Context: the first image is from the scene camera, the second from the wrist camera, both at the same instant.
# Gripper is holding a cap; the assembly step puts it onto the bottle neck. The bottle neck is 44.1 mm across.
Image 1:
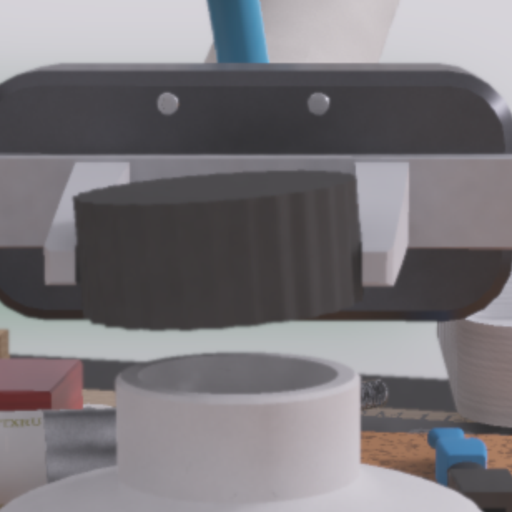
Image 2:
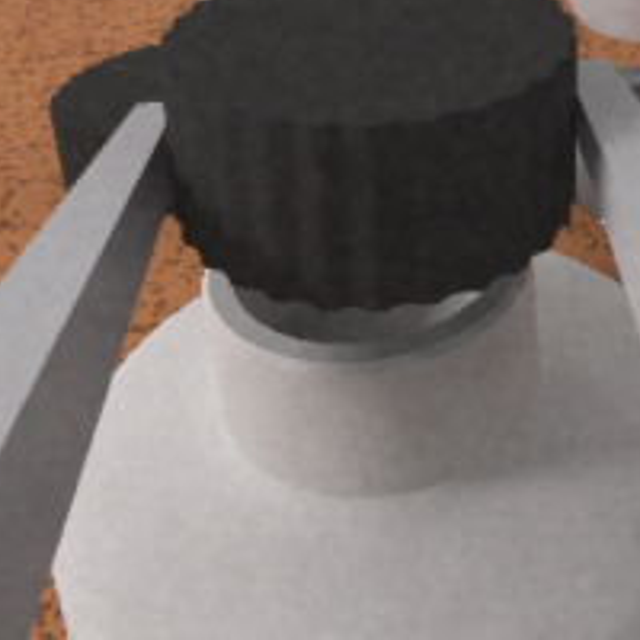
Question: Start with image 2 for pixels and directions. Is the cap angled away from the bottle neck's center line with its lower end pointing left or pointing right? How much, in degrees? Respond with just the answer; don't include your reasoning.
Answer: Left, 4°
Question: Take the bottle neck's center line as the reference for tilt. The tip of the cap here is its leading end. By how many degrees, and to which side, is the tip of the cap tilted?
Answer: 4° to the left
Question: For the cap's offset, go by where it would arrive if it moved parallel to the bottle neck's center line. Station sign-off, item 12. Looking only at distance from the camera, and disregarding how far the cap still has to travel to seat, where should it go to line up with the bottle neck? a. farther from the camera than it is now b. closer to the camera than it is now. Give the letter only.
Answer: a
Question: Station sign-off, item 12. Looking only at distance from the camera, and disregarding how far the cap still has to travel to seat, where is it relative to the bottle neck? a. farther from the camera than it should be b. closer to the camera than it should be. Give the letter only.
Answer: b
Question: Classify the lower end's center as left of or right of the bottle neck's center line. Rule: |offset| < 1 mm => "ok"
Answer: Right
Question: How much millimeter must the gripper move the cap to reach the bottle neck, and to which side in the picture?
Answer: 2.3 mm to the left
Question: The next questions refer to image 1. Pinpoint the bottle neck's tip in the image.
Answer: (238, 373)
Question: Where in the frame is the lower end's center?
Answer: (223, 305)
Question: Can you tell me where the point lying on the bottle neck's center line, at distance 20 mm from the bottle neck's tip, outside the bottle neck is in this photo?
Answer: (237, 263)
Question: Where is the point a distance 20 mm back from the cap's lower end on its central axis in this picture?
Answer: (215, 194)
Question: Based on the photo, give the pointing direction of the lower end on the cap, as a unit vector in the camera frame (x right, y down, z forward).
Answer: [0.07, 0.97, 0.22]
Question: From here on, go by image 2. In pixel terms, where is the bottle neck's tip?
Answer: (365, 251)
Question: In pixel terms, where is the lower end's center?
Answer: (375, 182)
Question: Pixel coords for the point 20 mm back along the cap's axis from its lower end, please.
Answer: (368, 37)
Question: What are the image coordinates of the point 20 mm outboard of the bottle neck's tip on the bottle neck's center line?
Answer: (348, 116)
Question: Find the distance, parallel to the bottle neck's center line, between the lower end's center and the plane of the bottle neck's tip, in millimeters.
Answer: 12.0 mm
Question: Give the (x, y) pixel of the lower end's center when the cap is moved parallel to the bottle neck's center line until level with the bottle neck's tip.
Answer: (385, 264)
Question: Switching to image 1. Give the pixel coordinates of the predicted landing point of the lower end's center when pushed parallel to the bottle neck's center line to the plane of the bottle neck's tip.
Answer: (224, 370)
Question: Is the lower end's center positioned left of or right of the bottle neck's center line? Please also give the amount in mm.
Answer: Left, 2.5 mm
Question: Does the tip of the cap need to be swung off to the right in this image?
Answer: No.
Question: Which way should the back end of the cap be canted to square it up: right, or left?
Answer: It should be canted right.
